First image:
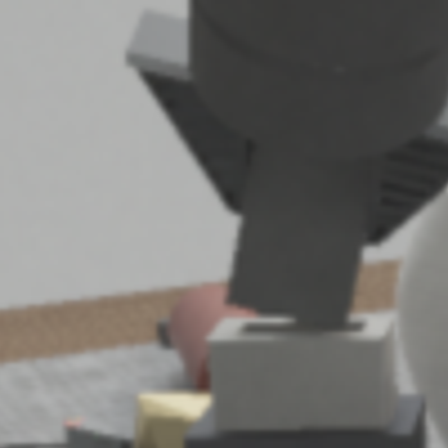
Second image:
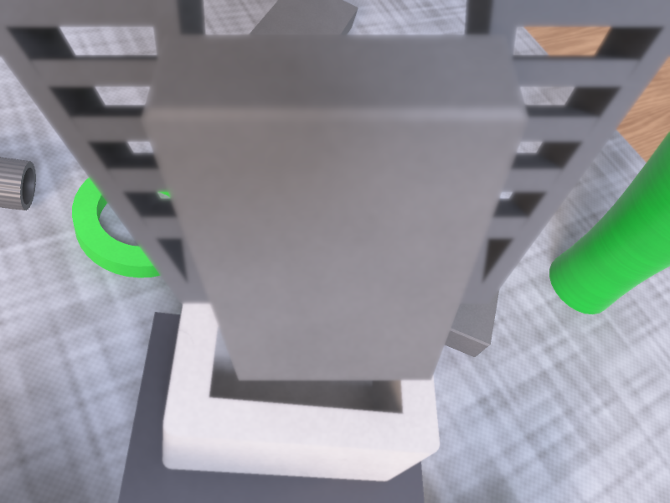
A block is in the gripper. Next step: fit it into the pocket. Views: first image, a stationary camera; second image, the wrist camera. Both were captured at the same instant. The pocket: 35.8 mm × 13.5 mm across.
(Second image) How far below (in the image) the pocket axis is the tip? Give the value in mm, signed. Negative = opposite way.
-2.4
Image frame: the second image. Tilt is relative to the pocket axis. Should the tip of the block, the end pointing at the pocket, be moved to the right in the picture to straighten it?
No
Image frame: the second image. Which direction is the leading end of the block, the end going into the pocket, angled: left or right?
right
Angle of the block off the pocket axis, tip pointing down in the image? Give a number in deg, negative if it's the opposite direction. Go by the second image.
1
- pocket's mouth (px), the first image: (302, 327)
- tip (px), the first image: (287, 314)
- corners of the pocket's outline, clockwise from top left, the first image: (243, 323), (368, 320), (362, 331), (234, 334)
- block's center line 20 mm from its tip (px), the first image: (300, 246)
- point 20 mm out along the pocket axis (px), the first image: (297, 257)
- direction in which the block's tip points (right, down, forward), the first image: [-0.22, 0.92, 0.32]
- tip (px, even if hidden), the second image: (334, 351)
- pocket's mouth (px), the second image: (310, 370)
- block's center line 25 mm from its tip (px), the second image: (334, 280)
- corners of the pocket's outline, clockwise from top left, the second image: (217, 326), (398, 346), (403, 413), (208, 397)
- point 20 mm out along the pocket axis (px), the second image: (337, 325)
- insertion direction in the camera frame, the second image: [-0.25, 0.52, 0.81]
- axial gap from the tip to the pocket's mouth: 4.4 mm
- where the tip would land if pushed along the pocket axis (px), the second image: (329, 359)
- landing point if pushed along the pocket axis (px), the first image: (288, 329)
